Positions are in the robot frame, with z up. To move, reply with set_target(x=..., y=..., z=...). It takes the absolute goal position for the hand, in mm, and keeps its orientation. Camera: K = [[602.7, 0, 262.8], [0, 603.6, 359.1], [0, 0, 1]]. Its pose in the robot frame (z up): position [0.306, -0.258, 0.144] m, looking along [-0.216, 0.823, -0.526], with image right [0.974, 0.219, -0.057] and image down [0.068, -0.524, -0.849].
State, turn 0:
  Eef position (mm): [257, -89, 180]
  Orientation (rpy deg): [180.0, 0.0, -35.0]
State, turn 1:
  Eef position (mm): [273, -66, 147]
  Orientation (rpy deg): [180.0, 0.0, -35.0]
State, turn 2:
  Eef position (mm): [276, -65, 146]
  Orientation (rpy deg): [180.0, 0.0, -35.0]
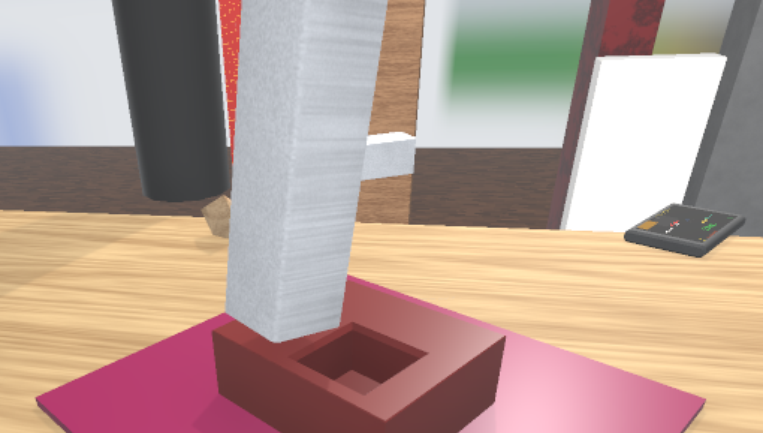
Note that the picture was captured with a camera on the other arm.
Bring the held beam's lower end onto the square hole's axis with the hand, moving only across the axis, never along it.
set_target(x=303, y=-69, z=146)

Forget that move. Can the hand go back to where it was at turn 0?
set_target(x=257, y=-89, z=180)

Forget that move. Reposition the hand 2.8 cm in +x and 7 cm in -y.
set_target(x=304, y=-135, z=146)
